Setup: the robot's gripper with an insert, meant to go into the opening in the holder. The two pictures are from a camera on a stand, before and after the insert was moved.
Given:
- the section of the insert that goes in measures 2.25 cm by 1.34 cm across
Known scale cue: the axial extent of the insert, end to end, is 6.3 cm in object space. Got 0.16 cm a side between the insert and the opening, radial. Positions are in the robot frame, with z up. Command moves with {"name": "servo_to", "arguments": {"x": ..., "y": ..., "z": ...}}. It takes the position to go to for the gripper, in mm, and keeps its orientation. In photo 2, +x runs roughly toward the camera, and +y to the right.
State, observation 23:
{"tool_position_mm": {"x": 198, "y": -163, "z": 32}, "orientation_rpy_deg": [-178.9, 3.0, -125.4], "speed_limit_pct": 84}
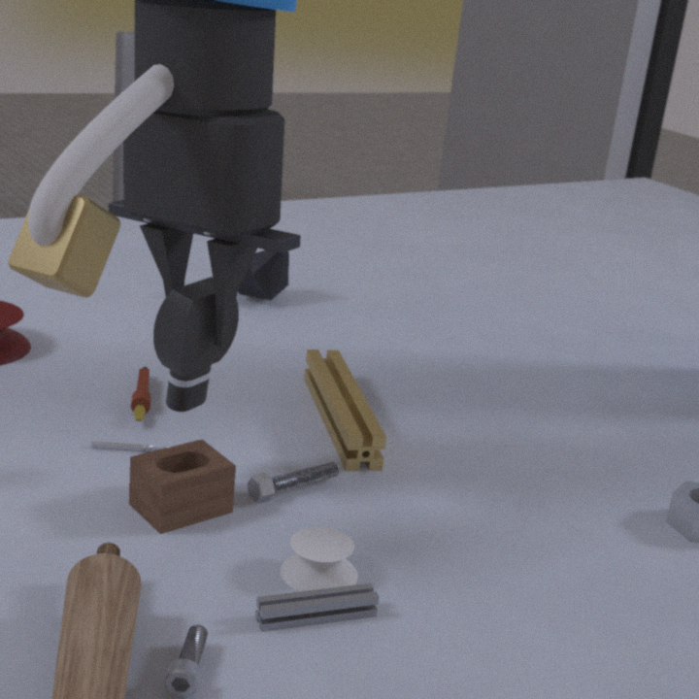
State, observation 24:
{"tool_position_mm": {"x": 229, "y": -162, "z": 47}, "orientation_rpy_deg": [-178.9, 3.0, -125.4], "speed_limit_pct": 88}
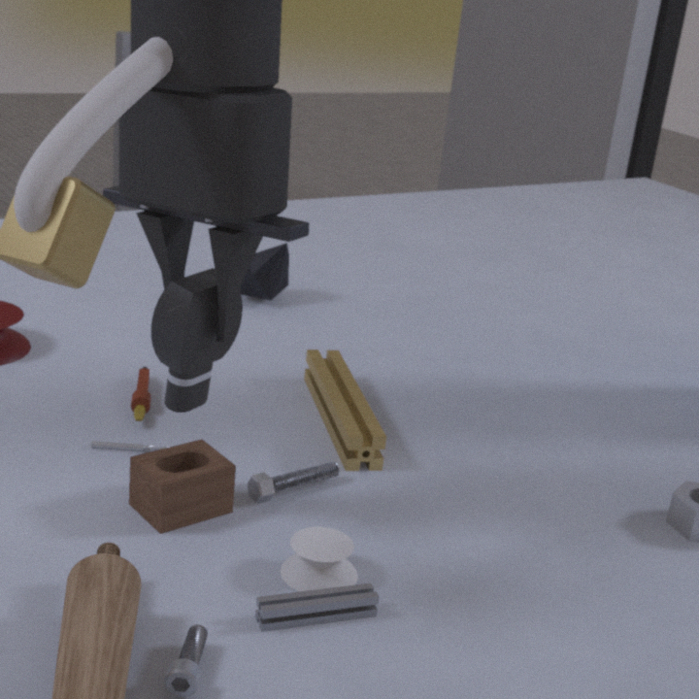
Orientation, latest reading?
[-178.9, 3.0, -125.4]

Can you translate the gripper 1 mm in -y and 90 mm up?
{"name": "servo_to", "arguments": {"x": 229, "y": -163, "z": 137}}
